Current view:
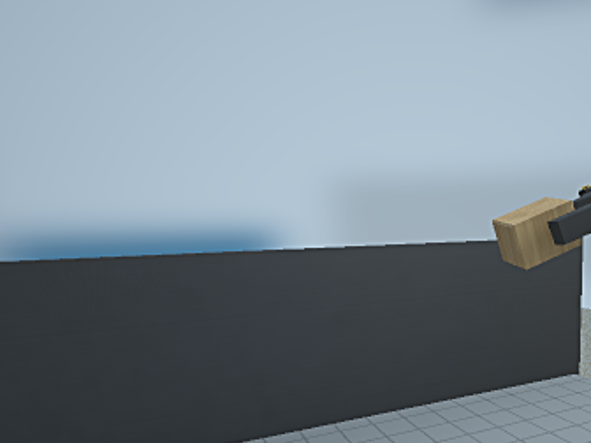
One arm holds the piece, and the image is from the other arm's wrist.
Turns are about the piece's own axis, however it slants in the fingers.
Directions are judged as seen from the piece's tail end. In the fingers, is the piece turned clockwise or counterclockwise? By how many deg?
Counterclockwise, 10 deg
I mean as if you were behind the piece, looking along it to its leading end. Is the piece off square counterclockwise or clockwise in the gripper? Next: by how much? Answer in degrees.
Counterclockwise, 10 deg
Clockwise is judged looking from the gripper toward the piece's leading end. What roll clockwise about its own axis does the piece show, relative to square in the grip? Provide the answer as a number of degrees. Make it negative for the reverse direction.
-10
